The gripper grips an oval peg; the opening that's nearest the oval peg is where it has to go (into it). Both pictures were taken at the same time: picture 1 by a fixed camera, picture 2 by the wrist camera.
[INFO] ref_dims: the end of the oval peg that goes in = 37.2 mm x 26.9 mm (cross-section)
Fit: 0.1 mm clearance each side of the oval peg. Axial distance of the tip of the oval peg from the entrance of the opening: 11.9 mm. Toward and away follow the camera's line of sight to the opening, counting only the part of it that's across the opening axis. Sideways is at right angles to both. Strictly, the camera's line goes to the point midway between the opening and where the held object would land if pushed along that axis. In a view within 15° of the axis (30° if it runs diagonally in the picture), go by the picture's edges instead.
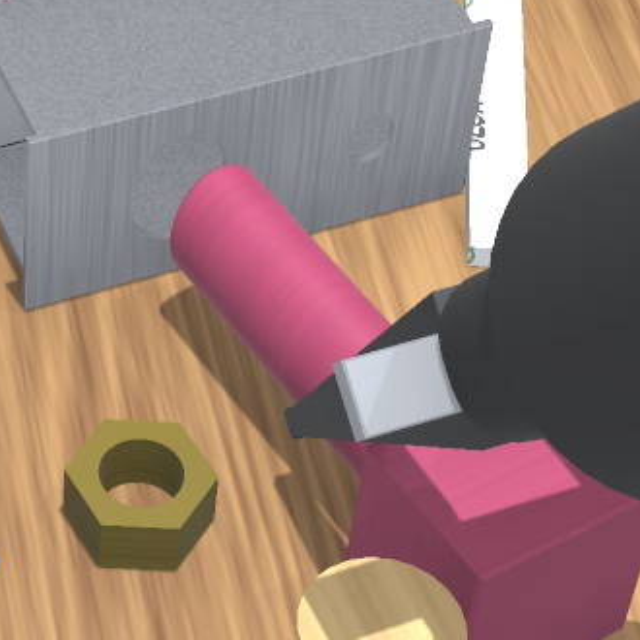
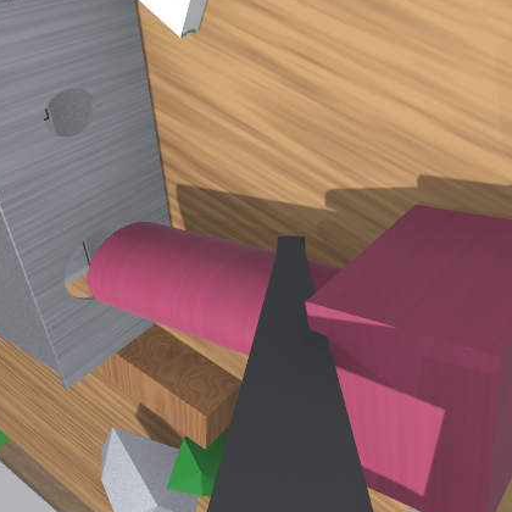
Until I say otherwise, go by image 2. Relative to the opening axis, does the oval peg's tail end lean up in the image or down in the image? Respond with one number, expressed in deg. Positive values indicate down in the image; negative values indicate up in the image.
-6.2
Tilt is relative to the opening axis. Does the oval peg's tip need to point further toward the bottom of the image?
No
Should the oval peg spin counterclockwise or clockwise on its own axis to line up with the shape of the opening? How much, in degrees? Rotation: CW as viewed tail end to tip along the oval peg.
1.5° counterclockwise
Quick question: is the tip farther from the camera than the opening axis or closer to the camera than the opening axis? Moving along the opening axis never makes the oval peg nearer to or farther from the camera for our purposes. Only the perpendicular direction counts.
closer
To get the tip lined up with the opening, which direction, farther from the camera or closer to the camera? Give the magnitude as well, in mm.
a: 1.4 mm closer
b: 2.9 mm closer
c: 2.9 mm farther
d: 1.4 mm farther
c
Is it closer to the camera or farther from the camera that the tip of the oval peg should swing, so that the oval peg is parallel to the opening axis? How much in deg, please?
7.8° closer
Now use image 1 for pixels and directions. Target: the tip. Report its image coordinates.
(211, 216)
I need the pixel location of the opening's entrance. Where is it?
(178, 187)
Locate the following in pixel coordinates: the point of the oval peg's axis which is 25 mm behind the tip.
(267, 279)
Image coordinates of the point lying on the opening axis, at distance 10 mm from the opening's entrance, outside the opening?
(194, 214)
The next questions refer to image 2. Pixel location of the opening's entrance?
(108, 260)
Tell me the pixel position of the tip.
(130, 262)
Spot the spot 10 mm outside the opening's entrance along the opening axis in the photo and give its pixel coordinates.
(127, 270)
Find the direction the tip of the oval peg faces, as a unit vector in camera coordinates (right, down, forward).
[-0.83, -0.23, 0.51]
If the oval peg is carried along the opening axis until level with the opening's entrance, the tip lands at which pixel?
(106, 250)
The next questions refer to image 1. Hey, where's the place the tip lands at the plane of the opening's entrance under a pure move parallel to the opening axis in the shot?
(193, 184)
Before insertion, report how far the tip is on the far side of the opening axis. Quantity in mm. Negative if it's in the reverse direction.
2.0
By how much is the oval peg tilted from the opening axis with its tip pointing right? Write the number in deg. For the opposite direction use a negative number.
-9.2
